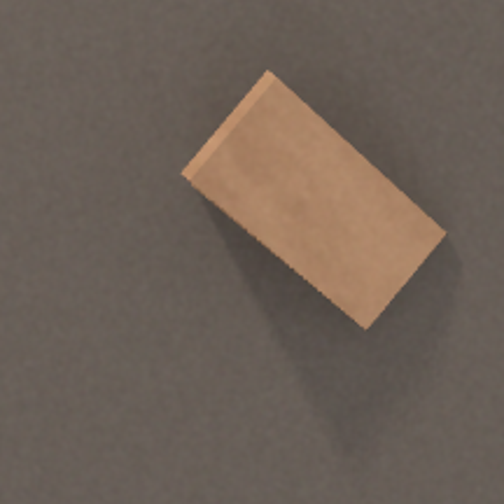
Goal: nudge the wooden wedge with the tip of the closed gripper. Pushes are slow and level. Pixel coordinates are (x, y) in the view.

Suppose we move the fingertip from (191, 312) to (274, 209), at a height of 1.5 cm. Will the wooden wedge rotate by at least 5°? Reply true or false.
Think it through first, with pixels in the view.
In the view, it goes mostly up.
The center of mass is at (296, 187).
The push's line passes through the center of mass.
Pushing up, through the center of mass, slides it with almost no turn.
Answer: false
